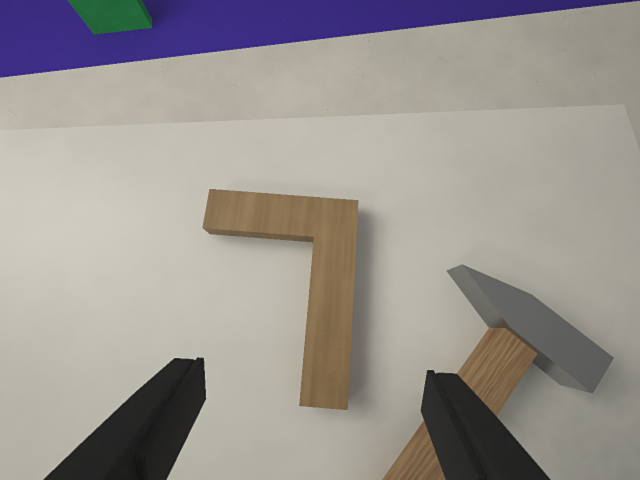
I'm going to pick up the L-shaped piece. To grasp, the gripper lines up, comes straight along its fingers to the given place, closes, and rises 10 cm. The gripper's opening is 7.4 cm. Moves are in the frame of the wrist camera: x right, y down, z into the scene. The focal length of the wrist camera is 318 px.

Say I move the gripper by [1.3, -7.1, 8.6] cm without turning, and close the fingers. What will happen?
The fingers miss it, and close on air.

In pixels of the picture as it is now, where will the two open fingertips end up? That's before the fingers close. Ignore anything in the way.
[278, 201] and [399, 207]

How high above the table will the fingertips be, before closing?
2.9 cm

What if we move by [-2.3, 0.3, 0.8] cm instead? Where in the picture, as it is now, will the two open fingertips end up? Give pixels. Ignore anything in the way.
[150, 375] and [353, 386]

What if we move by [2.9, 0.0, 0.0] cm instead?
[290, 376] and [508, 388]

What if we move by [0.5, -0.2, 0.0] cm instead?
[218, 370] and [436, 382]

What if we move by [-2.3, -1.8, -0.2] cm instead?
[135, 325] and [356, 338]

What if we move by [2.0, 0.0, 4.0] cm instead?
[279, 340] and [438, 349]

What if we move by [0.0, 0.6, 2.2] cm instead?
[224, 370] and [405, 380]
